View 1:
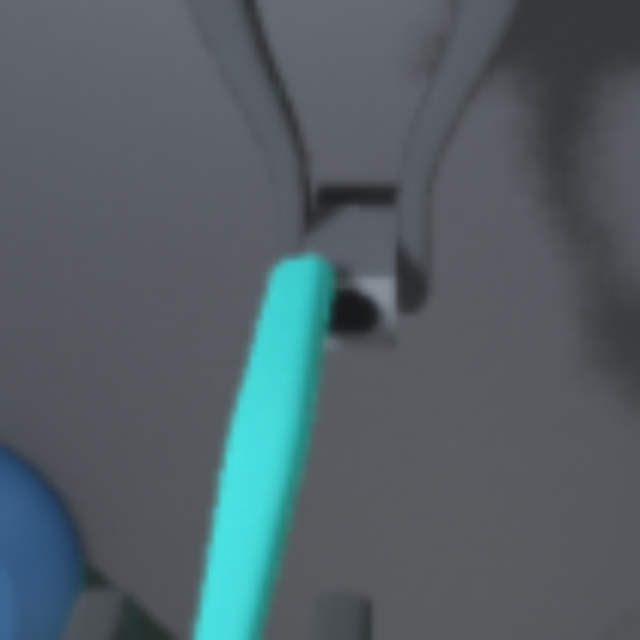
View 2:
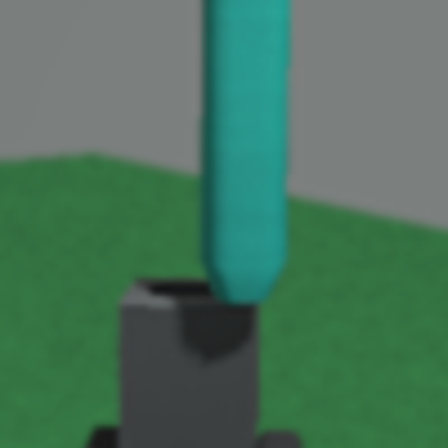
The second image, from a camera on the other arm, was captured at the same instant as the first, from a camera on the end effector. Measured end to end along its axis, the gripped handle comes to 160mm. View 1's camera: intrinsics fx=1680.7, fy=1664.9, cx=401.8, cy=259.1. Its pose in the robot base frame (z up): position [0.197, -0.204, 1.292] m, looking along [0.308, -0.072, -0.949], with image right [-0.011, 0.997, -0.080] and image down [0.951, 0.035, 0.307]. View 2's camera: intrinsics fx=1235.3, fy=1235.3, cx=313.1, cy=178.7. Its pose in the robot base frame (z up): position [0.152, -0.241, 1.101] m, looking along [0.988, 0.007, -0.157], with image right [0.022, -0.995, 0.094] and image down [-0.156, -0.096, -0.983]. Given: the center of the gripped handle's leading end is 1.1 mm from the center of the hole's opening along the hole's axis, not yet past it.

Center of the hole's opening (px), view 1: (346, 313)
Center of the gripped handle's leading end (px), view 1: (304, 269)
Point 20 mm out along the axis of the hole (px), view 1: (340, 364)
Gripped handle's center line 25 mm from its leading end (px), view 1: (292, 331)
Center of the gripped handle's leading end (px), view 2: (242, 297)
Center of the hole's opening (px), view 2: (192, 289)
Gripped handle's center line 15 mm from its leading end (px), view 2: (244, 148)
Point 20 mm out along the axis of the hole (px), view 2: (194, 100)
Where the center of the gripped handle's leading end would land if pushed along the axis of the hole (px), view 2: (242, 308)
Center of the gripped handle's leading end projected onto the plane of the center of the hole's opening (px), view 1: (305, 266)

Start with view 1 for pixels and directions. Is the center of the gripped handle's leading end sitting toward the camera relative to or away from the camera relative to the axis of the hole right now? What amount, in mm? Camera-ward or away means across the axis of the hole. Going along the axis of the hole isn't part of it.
Toward, 6 mm

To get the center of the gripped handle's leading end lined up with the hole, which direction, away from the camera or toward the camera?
Away

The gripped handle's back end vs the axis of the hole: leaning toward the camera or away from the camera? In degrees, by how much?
0°

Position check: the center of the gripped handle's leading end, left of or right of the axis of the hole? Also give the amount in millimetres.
Left, 7 mm

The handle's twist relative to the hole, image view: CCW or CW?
CCW

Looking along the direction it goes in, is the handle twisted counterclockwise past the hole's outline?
Yes.
